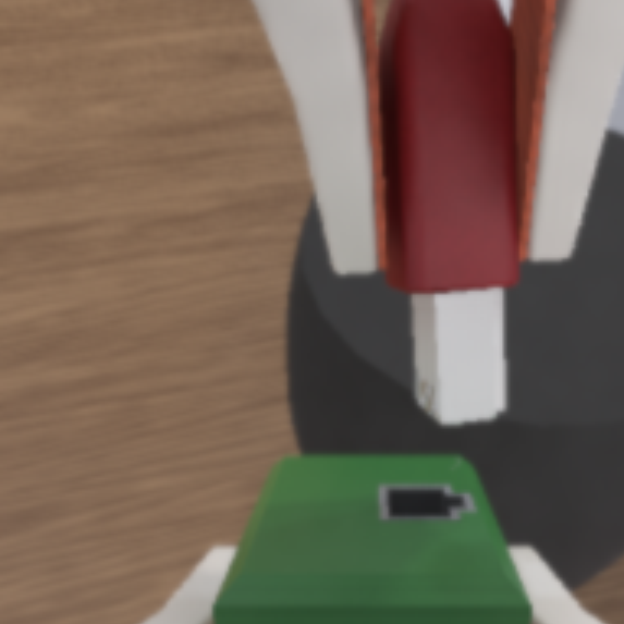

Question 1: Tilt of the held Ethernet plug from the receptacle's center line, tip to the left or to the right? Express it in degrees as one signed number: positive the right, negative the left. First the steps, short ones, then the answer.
Tip at (455, 411)
30 mm back along its center line: (444, 148)
If it were straight, that would be at (461, 148)
The difference has a component of 17.4 px to the left
At about 8.98 px/mm, that's 17.4 / 8.98 = 1.9 mm
Its tail end leans asin(1.9 / 30) = 4° that way, so its tip points to the right
=> 4
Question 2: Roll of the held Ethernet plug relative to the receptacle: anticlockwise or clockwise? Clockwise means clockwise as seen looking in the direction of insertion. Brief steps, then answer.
Across its tip, its midline runs from (419, 415) to (489, 407)
Matched to the receptacle, that would run from (418, 414) to (491, 409)
So it's rolled about 10° anticlockwise
=> anticlockwise
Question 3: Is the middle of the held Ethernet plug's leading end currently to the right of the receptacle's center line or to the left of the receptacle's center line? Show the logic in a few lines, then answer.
Tip at (455, 411), receptacle at (417, 502)
Gap along the axis ≈ 11.3 mm
Pushed straight in, it lands at (452, 500)
Its miss has a component of 35.3 px to the right
Scale that way ≈ 8.05 px/mm
Offset = 35.3 / 8.05 = 4.4 mm
=> right
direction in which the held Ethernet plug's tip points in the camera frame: [0.07, 0.95, 0.29]
